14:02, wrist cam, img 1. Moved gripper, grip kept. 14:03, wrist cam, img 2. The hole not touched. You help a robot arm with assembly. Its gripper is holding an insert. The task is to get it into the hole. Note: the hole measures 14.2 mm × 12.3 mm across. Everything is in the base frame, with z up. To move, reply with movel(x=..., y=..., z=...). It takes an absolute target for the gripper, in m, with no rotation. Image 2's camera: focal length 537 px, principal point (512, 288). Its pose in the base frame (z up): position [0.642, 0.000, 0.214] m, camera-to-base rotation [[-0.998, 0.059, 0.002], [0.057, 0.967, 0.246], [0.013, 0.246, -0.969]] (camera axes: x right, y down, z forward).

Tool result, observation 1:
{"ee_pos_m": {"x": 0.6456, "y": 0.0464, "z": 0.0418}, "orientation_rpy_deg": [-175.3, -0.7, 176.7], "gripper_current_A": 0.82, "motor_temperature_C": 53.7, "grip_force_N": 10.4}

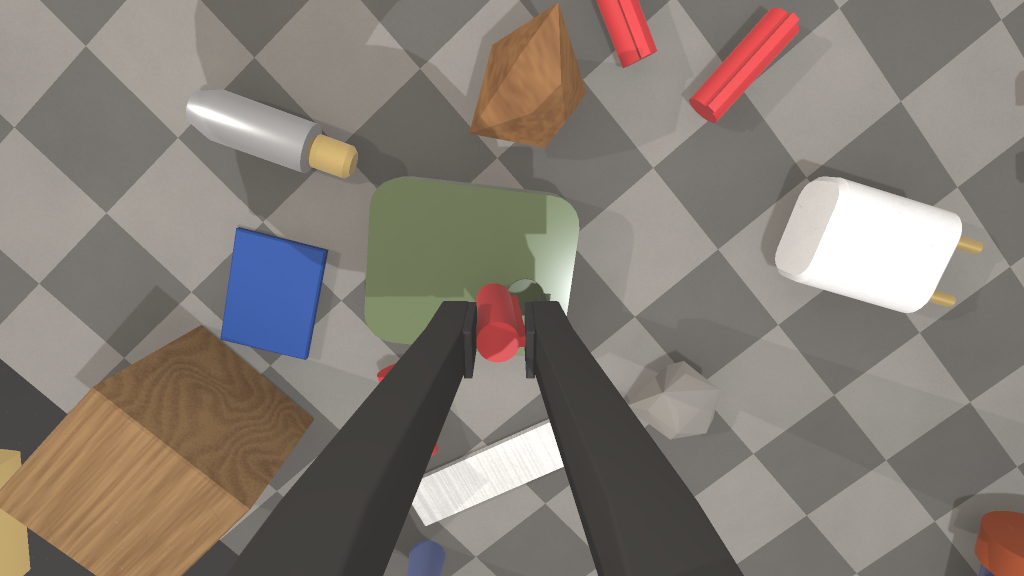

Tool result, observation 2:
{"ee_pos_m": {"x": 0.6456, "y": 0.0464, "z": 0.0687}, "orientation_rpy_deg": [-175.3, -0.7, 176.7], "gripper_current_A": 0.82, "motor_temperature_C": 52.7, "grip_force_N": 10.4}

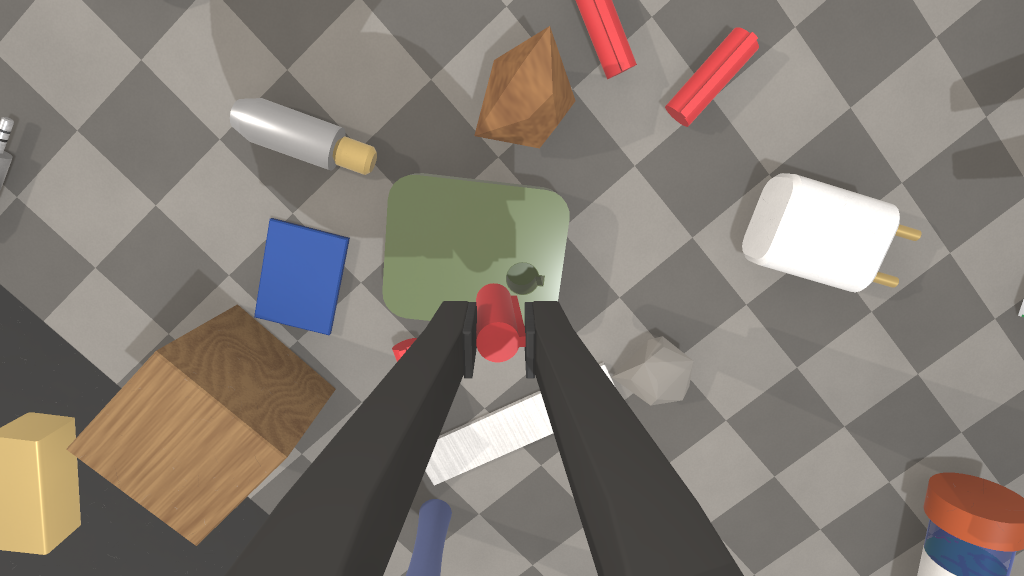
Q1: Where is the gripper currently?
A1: {"x": 0.6456, "y": 0.0464, "z": 0.0687}
